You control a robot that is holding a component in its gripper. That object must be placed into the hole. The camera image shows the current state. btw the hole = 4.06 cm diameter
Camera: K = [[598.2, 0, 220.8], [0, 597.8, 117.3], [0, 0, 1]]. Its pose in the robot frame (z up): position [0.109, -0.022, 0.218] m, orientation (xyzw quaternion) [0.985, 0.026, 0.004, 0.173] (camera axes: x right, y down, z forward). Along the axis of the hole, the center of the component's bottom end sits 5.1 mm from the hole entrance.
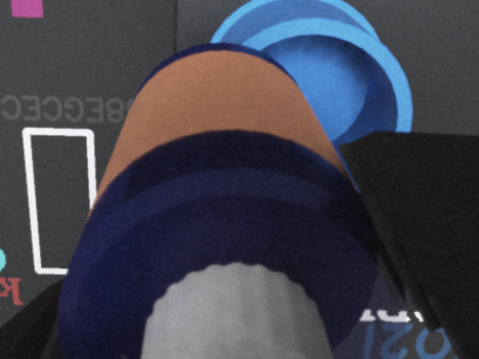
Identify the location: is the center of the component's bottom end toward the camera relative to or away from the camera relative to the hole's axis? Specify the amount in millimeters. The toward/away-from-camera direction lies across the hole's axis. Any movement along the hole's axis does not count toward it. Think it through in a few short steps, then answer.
Leading end at (219, 128), hole at (308, 122)
Gap along the axis ≈ 5.1 mm
Pushed straight in, it lands at (219, 120)
Its miss has a component of 18.1 px toward the camera
Scale that way ≈ 4.11 px/mm
Offset = 18.1 / 4.11 = 4.4 mm
So: Toward, 4.4 mm
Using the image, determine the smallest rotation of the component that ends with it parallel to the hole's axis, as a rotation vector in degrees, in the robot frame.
[2, -1, 0]
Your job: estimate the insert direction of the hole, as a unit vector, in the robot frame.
[0.00, 0.00, -1.00]
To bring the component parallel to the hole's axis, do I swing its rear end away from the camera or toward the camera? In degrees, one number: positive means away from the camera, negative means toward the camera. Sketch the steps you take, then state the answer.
Leading end at (219, 128)
50 mm back along its center line: (227, 247)
If it were straight, that would be at (218, 255)
The difference has a component of 6.0 px toward the camera
At about 6.19 px/mm, that's 6.0 / 6.19 = 1.0 mm
Its rear end leans asin(1.0 / 50) = 1° that way, so its leading end points away from the camera
So: +1
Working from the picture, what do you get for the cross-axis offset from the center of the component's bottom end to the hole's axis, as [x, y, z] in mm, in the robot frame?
[20.3, 0.8, 0.0]
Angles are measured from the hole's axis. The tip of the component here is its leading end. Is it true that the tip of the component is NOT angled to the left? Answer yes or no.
no
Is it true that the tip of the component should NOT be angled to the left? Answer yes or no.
yes
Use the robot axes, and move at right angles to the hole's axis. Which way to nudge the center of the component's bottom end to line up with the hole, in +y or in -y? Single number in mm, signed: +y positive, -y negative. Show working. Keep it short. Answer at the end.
Move right ≈ 19.8 mm, along [0.97, 0.25, 0.00]
Move away from the camera ≈ 4.4 mm, along [0.25, -0.97, 0.00]
y: 19.8 × 0.25 + 4.4 × -0.97 = 0.7 mm
So: +0.7
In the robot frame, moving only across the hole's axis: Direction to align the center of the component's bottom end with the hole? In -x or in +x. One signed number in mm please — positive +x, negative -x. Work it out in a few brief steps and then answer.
Move right ≈ 19.8 mm, along [0.97, 0.25, 0.00]
Move away from the camera ≈ 4.4 mm, along [0.25, -0.97, 0.00]
x: 19.8 × 0.97 + 4.4 × 0.25 = 20.3 mm
So: +20.3
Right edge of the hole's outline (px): (397, 105)
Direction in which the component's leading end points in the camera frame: [-0.03, -0.32, 0.95]
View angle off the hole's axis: 22°
